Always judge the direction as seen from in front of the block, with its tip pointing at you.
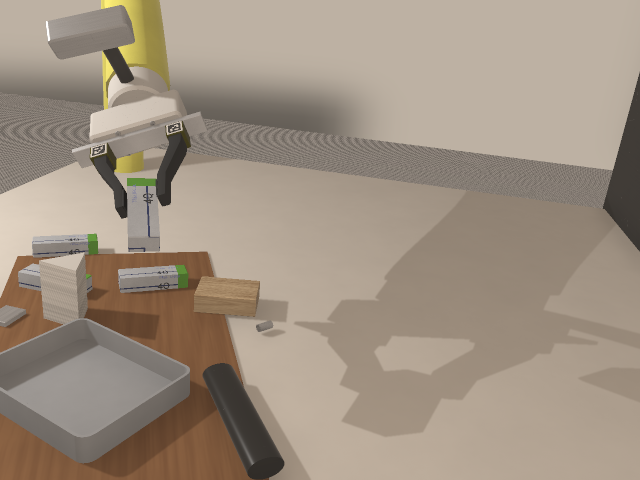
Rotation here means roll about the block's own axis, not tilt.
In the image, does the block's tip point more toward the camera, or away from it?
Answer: toward

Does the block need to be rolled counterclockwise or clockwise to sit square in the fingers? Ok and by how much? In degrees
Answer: counterclockwise, 22°
